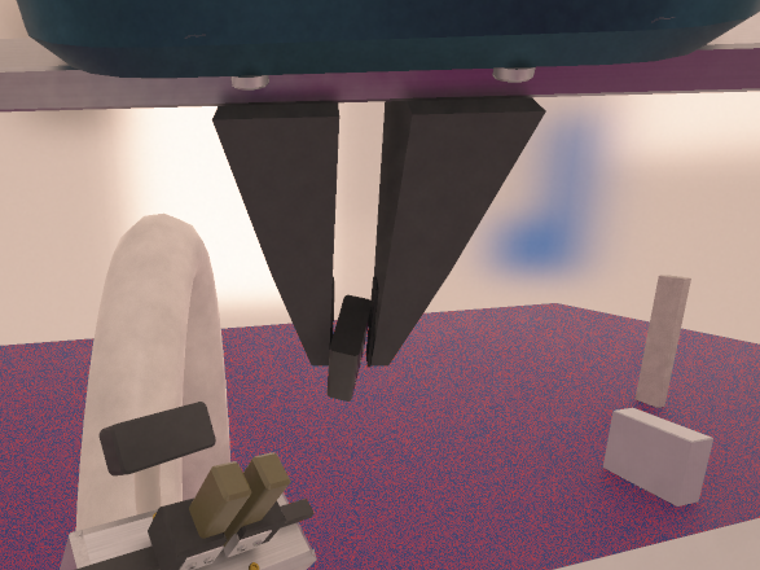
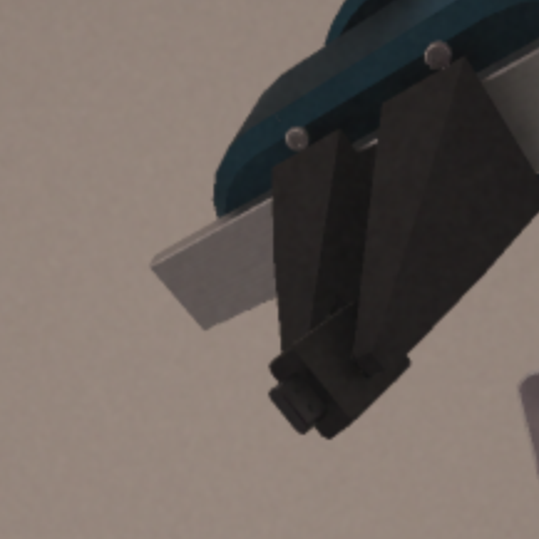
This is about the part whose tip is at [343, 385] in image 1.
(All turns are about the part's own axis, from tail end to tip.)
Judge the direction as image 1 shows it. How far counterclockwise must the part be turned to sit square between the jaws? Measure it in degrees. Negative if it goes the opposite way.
+14
